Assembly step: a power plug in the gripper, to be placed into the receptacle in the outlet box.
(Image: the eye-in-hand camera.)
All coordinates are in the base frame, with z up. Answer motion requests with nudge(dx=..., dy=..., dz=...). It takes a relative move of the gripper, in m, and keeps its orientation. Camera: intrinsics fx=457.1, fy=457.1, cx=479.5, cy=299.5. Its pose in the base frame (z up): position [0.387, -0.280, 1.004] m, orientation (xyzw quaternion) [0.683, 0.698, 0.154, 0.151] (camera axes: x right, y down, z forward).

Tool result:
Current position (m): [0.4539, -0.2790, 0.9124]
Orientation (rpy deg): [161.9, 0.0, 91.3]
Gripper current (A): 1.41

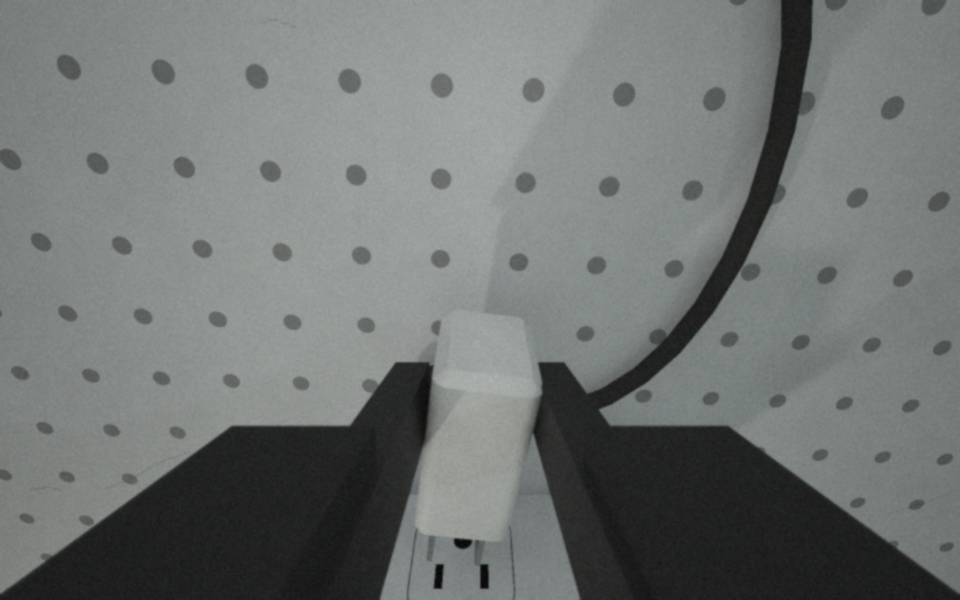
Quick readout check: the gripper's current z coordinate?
0.9124 m

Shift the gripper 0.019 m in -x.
nudge(dx=-0.0190, dy=0.0000, dz=0.0000)

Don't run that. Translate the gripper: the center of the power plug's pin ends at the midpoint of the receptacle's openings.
nudge(dx=0.0095, dy=0.0022, dz=0.0000)
